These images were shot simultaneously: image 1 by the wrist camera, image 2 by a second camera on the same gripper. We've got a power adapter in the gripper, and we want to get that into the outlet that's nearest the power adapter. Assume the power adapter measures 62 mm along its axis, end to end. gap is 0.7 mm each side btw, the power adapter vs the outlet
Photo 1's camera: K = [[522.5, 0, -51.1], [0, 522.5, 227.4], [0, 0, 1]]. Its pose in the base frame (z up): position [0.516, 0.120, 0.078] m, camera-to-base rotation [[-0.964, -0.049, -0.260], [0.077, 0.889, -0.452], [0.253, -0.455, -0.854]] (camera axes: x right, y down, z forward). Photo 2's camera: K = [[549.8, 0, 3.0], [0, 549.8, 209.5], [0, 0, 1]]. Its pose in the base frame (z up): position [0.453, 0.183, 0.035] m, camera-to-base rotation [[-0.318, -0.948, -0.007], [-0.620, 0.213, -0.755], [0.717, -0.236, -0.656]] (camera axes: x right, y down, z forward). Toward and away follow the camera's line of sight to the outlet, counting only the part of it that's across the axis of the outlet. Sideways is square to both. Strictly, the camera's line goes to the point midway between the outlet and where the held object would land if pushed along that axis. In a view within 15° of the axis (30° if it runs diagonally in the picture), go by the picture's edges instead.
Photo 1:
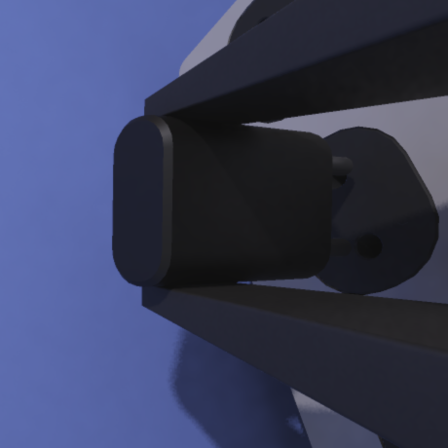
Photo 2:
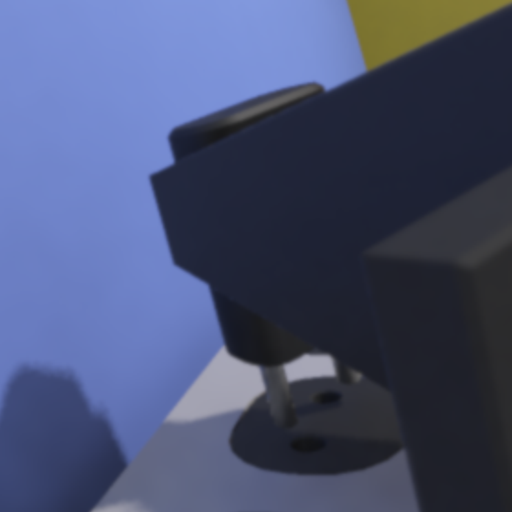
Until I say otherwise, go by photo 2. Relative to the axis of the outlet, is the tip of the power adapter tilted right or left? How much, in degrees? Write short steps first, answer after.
Tip at (318, 401)
50 mm back along its center line: (259, 166)
If it were straight, that would be at (240, 167)
The difference has a component of 17.2 px right
At about 5.59 px/mm, that's 17.2 / 5.59 = 3.1 mm
Its tail end leans asin(3.1 / 50) = 4° that way, so its tip points left
So: Left, 4°
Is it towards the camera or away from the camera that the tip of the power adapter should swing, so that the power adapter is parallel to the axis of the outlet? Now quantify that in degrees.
Towards, 7°
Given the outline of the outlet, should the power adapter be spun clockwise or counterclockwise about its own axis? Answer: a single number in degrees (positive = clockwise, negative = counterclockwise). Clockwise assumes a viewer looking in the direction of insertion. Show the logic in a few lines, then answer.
Across its tip, its midline runs from (309, 397) to (328, 404)
Matched to the outlet, that would run from (307, 400) to (330, 402)
So it's rolled about 28° clockwise
So: -28
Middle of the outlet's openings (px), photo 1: (350, 210)
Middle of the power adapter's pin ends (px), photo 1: (343, 207)
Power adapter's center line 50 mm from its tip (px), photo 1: (183, 202)
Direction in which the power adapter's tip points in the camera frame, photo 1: [0.92, 0.00, 0.39]
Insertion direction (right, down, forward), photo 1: [0.96, 0.05, 0.26]
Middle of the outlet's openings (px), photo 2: (317, 418)
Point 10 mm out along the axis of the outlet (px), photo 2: (302, 372)
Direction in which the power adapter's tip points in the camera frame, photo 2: [0.31, 0.94, 0.15]
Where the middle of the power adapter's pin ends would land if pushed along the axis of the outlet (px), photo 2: (324, 418)
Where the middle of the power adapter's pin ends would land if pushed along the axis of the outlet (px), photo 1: (355, 208)
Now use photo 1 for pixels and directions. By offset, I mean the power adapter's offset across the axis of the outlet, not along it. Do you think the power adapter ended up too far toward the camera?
Yes
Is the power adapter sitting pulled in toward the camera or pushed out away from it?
Pulled in toward the camera, 1.2 mm.
